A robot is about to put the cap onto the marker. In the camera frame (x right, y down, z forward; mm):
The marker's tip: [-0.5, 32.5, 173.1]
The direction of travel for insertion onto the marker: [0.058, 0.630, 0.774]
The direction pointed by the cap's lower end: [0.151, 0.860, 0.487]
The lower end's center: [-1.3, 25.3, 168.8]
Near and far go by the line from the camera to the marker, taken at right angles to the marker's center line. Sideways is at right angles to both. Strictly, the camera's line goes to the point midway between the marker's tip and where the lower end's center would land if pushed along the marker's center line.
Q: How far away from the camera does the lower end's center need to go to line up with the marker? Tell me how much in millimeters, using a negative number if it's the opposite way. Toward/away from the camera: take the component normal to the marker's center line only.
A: -3

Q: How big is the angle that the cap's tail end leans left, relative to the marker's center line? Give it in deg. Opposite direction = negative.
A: 3

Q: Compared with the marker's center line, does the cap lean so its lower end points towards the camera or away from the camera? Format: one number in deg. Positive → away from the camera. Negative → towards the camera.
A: -22
